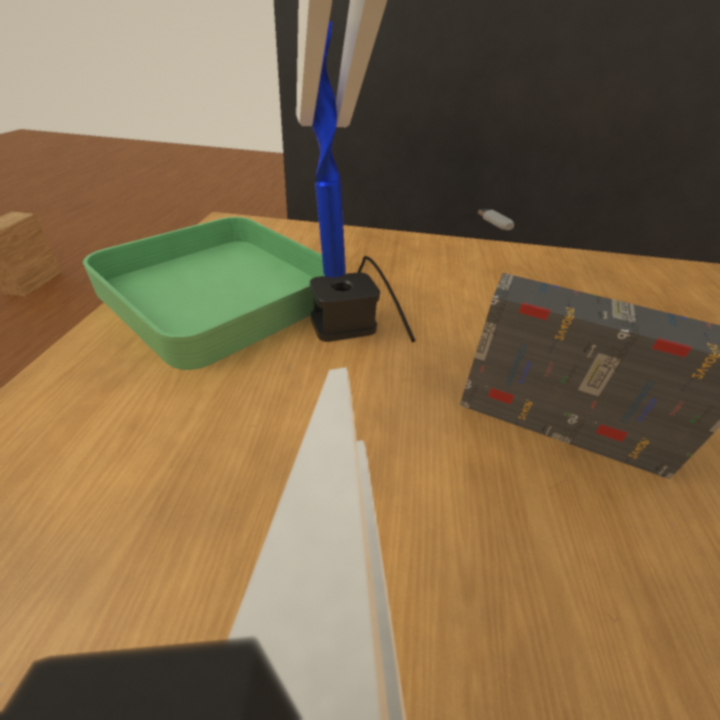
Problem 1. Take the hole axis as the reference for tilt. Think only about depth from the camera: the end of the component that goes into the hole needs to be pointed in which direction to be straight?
Away from the camera

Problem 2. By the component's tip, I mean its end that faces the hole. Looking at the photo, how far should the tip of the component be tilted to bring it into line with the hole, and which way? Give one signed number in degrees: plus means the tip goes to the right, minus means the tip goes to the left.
-4.8°

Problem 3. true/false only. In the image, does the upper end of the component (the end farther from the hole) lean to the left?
true

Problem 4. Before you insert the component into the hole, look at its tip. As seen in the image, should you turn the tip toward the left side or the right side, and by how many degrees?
The left side, 4.8 degrees

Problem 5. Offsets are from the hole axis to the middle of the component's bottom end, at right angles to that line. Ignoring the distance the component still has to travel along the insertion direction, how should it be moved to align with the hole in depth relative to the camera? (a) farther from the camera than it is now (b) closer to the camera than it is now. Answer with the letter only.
a

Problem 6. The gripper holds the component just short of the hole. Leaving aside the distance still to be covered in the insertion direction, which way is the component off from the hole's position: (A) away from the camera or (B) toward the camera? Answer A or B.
B

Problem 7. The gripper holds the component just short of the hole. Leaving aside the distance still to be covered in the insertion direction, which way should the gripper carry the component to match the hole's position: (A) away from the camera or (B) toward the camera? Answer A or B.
A

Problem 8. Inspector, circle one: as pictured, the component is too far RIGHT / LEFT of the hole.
Left

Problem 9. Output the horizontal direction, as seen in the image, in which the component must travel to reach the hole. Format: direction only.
right
